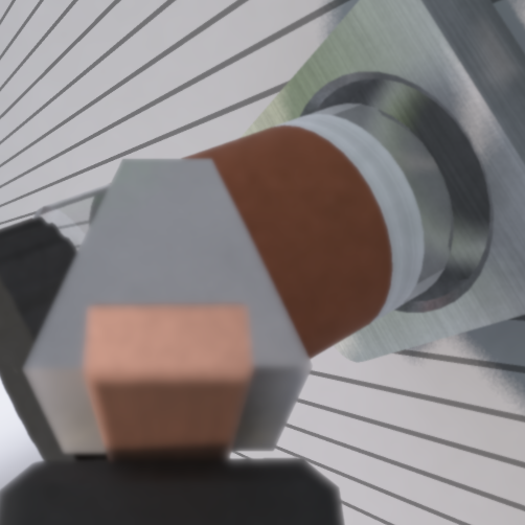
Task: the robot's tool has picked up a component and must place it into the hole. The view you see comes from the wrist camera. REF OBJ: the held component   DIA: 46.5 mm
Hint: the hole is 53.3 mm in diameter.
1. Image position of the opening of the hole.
(375, 198)
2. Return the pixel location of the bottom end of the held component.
(367, 203)
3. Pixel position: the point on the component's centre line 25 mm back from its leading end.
(285, 240)
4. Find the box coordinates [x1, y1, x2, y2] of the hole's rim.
[295, 81, 483, 304]
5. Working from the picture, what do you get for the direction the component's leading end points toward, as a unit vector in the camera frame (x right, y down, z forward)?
[0.82, -0.35, 0.45]
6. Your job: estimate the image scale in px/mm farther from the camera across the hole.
3.2
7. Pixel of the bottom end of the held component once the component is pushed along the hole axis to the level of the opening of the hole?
(376, 199)
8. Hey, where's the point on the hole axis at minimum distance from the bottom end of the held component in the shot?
(366, 202)
